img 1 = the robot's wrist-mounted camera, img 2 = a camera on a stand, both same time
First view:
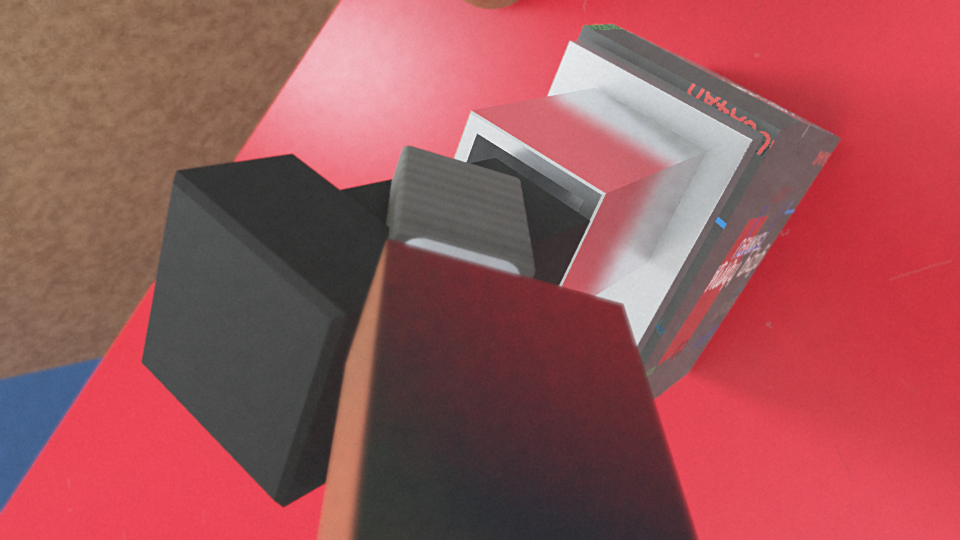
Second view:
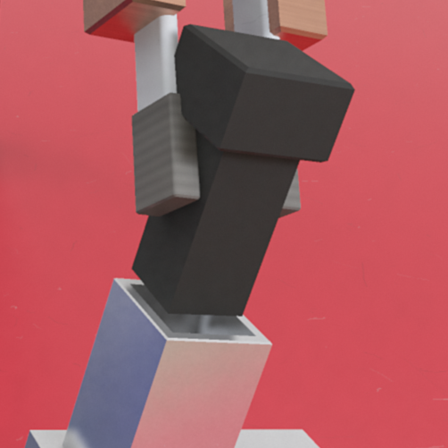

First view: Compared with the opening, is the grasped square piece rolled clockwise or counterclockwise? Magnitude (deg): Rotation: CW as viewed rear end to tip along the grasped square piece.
0 deg

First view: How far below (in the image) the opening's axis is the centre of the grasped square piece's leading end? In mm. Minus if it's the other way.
4

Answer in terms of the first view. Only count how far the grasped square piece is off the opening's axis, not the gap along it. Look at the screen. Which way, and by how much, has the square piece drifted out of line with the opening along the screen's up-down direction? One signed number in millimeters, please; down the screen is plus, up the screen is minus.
+4 mm

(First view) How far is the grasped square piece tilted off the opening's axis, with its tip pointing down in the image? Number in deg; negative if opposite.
2

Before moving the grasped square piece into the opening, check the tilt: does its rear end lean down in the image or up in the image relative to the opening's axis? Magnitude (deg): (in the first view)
Up, 2 deg

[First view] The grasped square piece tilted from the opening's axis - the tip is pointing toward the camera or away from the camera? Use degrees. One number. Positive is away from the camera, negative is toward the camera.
-1

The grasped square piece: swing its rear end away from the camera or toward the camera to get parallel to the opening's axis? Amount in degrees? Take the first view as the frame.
Toward, 1 deg

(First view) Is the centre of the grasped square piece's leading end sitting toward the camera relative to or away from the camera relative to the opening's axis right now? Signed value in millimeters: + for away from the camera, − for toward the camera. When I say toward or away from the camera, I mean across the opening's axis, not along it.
-3

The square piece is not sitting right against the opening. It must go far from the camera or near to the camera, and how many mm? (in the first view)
Far from the camera, by 3 mm.
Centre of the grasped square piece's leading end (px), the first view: (519, 239)
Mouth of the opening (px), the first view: (505, 222)
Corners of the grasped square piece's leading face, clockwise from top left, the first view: (495, 157), (590, 220), (542, 319), (456, 255)
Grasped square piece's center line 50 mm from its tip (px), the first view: (310, 313)
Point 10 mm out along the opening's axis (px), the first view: (474, 234)
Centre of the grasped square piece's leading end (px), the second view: (186, 292)
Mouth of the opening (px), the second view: (192, 309)
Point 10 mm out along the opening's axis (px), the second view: (204, 273)
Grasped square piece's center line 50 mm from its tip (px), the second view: (250, 107)
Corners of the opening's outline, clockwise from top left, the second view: (129, 283), (209, 289), (256, 336), (172, 332)
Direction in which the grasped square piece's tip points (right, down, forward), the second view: [-0.28, 0.89, 0.36]
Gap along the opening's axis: 2 mm
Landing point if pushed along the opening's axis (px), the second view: (183, 300)
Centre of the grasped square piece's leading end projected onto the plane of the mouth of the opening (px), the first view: (525, 236)

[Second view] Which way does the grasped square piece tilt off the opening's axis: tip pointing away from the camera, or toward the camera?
Away

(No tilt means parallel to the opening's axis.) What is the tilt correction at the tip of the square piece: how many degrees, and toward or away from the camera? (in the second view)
2° toward the camera
